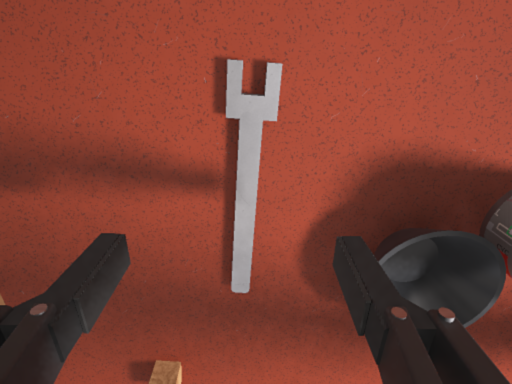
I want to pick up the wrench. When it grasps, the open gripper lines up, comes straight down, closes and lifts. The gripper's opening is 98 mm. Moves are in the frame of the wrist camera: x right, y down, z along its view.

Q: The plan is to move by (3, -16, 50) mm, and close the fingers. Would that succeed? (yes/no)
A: no

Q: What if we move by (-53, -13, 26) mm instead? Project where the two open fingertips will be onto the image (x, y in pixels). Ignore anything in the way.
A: (52, 216) and (228, 218)

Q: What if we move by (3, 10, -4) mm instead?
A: (131, 271) and (342, 273)

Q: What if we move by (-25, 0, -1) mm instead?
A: (75, 249) and (283, 251)

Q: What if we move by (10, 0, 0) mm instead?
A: (150, 248) and (355, 250)

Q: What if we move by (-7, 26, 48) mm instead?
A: (149, 275) and (303, 277)

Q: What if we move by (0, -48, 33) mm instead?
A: (152, 156) and (319, 158)
